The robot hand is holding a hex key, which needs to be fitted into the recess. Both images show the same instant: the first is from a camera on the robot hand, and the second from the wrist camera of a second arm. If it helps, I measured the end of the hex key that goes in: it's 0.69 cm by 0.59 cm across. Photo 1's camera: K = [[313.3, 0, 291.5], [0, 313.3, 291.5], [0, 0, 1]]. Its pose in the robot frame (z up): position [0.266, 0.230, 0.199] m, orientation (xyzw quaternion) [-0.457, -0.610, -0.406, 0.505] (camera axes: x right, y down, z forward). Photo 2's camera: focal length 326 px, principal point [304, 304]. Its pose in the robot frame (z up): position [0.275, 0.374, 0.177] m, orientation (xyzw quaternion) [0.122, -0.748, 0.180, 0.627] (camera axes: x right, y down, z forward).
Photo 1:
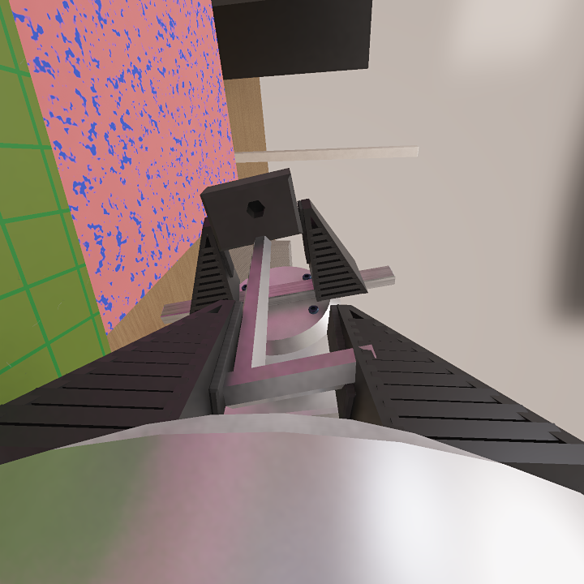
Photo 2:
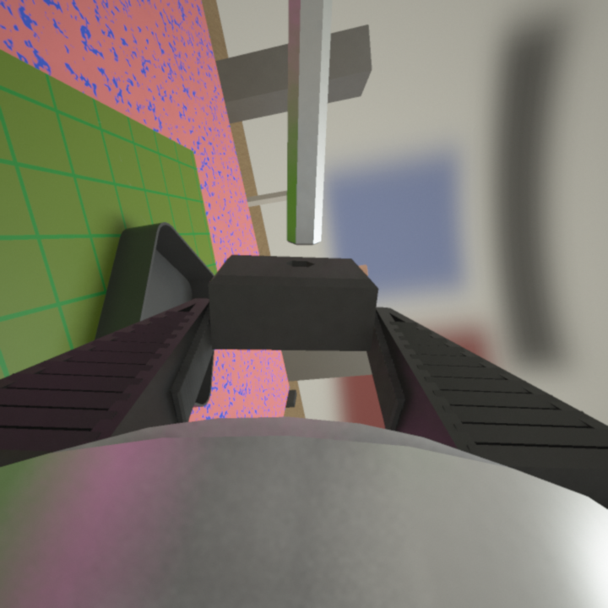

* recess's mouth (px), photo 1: [255, 209]
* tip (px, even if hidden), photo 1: [262, 243]
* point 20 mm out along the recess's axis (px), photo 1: [252, 225]
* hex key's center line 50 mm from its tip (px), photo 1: [253, 326]
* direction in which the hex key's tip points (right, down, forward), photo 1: [-0.04, -0.52, 0.85]
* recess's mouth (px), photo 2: [300, 263]
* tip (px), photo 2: [303, 242]
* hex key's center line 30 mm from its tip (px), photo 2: [308, 61]
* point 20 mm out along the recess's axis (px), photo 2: [303, 173]
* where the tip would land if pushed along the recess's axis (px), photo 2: [302, 276]
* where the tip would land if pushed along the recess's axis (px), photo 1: [262, 237]
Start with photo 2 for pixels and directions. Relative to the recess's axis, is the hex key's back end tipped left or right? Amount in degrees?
left, 1.0 degrees
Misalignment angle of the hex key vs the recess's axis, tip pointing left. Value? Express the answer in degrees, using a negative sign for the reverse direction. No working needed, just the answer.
-1.0
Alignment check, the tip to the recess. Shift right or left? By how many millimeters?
left, 0.6 mm
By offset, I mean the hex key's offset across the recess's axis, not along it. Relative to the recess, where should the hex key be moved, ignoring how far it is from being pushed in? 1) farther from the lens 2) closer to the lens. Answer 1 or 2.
1
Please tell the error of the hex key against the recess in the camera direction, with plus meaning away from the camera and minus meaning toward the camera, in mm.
-11.1 mm
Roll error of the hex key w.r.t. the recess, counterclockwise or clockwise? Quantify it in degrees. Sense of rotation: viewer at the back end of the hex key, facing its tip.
counterclockwise, 0.9 degrees
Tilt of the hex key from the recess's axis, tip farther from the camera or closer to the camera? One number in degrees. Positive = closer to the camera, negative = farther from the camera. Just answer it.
-2.0
